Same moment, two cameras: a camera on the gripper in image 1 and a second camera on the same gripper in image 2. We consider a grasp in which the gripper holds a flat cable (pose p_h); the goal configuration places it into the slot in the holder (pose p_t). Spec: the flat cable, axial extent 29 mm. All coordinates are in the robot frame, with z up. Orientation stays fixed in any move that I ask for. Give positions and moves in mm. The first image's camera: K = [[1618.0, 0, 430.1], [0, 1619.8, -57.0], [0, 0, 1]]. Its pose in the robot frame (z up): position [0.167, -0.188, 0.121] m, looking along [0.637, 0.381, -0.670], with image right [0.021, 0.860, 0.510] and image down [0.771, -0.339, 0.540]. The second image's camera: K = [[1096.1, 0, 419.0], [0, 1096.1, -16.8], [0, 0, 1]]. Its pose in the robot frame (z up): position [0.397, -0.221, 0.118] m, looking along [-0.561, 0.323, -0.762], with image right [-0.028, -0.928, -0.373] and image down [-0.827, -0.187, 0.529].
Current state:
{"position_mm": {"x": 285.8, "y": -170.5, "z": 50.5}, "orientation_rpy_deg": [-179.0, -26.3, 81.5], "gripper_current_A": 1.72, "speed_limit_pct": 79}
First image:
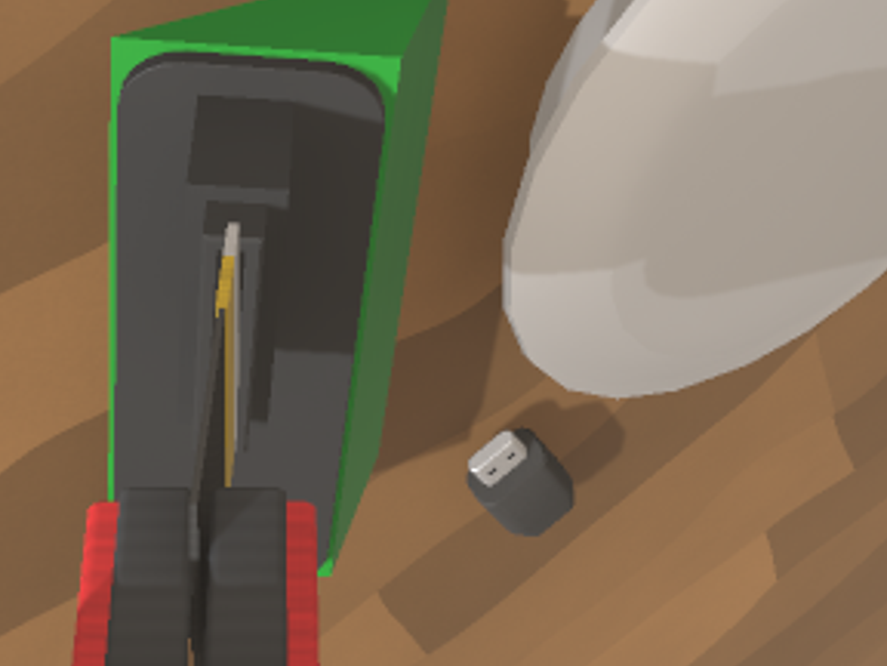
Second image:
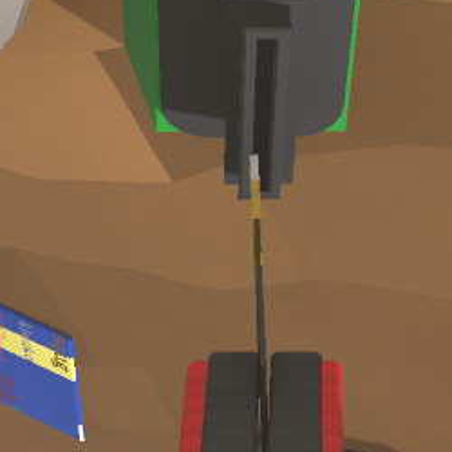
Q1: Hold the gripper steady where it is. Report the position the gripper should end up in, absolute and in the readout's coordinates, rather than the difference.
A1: {"x": 285.8, "y": -170.5, "z": 50.5}

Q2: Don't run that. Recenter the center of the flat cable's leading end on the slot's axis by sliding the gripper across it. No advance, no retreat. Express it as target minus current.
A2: {"x": 11.3, "y": -2.4, "z": -0.3}

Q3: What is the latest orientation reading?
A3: [-179.0, -26.3, 81.5]
